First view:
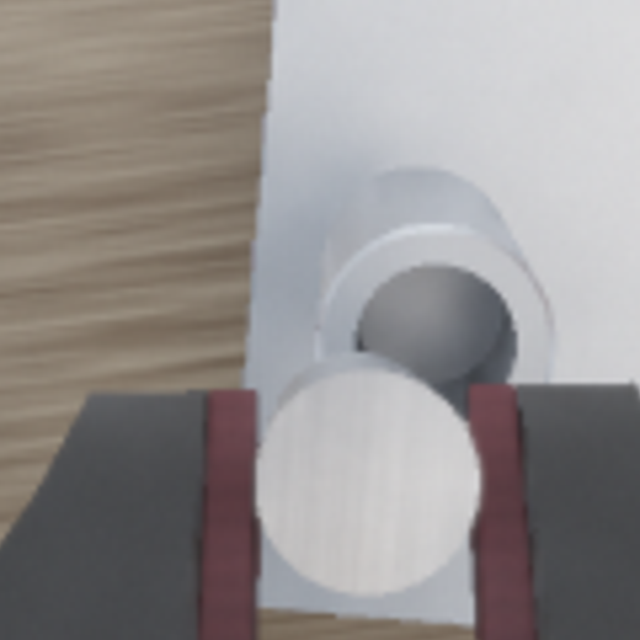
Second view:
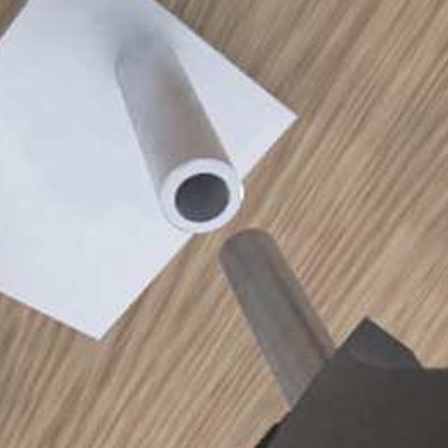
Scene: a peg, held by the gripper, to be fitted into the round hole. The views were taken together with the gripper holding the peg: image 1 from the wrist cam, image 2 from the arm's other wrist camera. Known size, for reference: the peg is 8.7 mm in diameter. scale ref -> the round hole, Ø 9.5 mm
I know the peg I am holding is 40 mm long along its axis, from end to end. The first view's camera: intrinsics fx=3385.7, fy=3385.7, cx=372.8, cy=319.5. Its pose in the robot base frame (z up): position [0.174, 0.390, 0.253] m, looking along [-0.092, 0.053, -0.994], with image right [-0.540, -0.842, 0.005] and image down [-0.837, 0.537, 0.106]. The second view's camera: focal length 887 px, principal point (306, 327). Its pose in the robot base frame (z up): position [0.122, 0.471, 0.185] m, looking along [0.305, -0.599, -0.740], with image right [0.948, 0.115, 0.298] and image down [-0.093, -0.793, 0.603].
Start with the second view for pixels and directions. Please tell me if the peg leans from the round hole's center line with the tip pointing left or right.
Left
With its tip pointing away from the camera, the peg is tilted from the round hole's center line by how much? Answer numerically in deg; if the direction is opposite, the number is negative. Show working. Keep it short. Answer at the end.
Tip at (247, 253)
20 mm back along its center line: (297, 346)
If it were straight, that would be at (287, 340)
The difference has a component of 10.3 px farther from the camera
At about 5.85 px/mm, that's 10.3 / 5.85 = 1.8 mm
Its tail end leans asin(1.8 / 20) = 5° that way, so its tip points closer to the camera
=> -5
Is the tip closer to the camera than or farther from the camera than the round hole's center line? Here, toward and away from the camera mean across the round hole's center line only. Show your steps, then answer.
Tip at (247, 253), round hole at (202, 198)
Gap along the axis ≈ 24.8 mm
Pushed straight in, it lands at (209, 171)
Its miss has a component of 22.1 px closer to the camera
Scale that way ≈ 5.32 px/mm
Offset = 22.1 / 5.32 = 4.2 mm
=> Closer
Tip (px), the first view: (355, 438)
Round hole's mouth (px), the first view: (435, 345)
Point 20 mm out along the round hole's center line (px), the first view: (445, 388)
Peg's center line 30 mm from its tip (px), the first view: (363, 469)
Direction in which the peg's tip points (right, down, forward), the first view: [-0.02, -0.01, 1.00]
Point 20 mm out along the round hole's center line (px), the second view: (230, 264)
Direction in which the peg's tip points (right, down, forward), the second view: [-0.36, -0.64, 0.68]
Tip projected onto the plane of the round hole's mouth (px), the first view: (355, 377)
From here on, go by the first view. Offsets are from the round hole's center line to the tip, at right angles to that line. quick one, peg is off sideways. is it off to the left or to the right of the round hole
to the left
